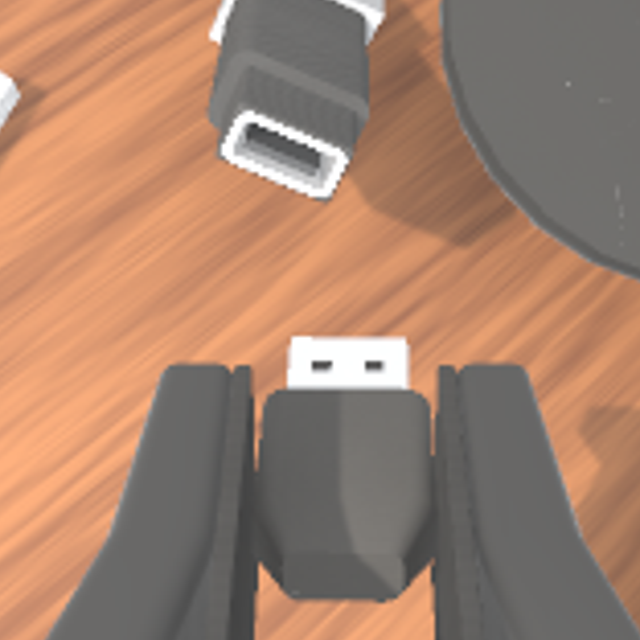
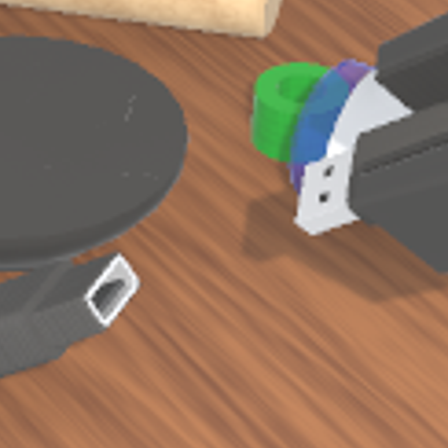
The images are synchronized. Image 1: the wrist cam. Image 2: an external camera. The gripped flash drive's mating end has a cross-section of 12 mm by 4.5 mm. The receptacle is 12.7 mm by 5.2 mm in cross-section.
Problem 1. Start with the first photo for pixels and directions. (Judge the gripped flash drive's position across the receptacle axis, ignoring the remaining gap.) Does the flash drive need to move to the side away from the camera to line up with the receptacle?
No
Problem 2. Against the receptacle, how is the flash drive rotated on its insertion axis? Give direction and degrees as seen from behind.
Anticlockwise 25°
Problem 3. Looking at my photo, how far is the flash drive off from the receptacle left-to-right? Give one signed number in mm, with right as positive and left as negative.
+8 mm
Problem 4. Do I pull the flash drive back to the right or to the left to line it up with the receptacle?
left
